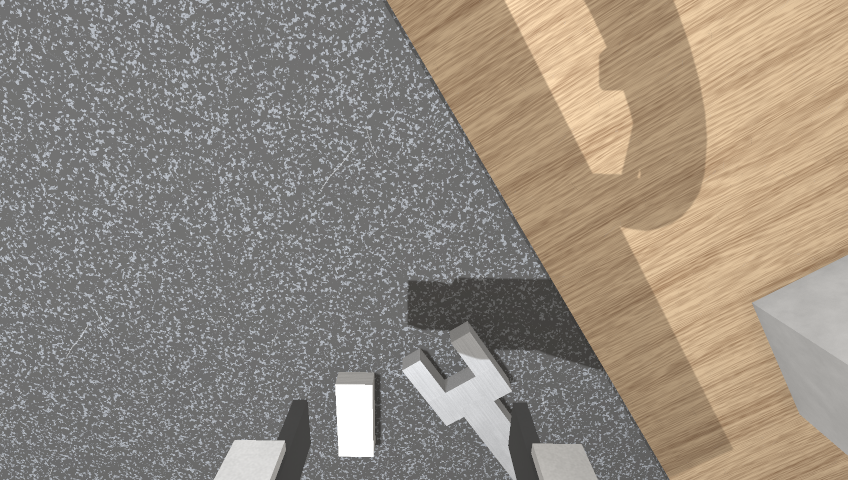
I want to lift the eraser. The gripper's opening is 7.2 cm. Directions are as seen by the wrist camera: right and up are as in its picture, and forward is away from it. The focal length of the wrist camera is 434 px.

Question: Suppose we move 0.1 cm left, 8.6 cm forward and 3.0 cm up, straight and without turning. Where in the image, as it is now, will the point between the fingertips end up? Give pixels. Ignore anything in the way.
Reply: (413, 303)

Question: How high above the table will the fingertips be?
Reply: 2.8 cm

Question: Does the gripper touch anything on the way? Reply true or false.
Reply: false
